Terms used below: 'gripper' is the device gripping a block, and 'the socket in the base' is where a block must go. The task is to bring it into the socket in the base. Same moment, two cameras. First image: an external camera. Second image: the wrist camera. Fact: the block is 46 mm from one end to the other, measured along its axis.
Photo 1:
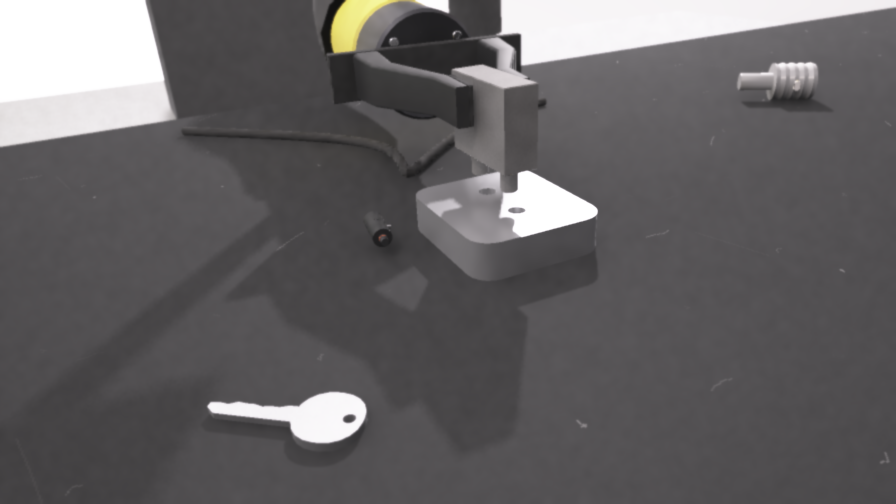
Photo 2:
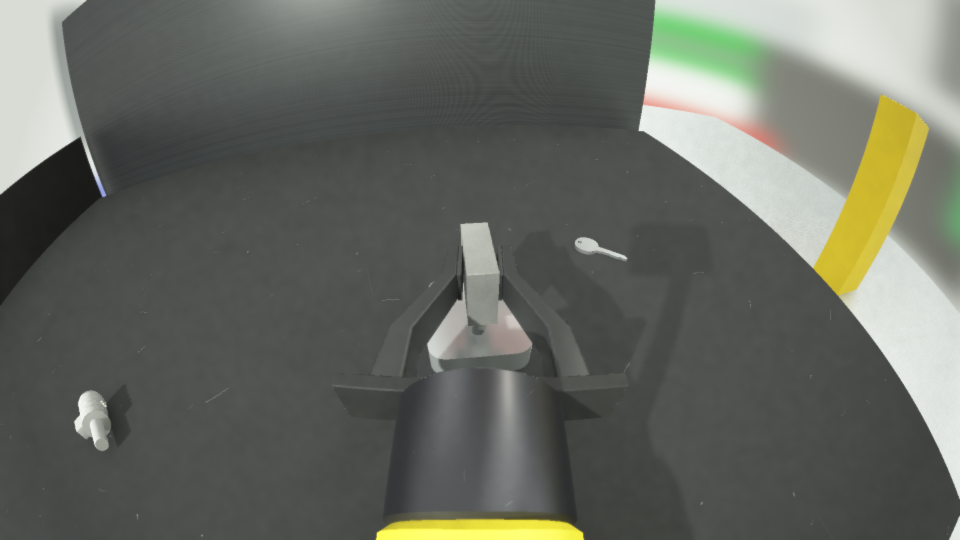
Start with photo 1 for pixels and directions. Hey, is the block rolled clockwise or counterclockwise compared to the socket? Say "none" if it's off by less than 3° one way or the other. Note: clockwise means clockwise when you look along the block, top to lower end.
none

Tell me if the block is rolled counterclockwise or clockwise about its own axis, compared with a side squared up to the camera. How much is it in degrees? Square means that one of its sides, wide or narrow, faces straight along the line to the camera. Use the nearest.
Counterclockwise, 29°

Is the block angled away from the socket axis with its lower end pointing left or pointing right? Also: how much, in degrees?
0°

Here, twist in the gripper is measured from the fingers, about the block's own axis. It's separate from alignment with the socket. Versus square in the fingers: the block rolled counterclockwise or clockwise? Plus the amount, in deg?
Counterclockwise, 6°

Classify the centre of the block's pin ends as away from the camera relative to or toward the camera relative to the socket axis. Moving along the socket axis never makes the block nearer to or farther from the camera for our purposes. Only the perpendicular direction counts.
Away

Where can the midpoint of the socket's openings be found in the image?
[501, 200]

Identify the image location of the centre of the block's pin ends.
[494, 181]

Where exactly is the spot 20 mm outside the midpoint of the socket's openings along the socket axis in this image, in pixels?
[501, 156]

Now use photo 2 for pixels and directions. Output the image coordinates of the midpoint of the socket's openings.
[475, 314]

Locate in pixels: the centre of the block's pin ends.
[478, 309]

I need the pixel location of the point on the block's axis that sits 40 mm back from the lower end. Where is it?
[478, 254]

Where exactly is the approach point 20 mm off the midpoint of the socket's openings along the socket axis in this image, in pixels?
[475, 290]

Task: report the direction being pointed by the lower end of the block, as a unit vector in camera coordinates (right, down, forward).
[0.00, 0.78, 0.63]

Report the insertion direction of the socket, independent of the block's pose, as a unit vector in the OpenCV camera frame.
[0.00, 0.78, 0.63]

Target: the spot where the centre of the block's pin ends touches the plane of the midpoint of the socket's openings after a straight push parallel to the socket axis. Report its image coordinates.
[478, 318]

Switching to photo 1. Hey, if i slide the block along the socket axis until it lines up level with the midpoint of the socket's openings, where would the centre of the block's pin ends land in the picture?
[494, 198]
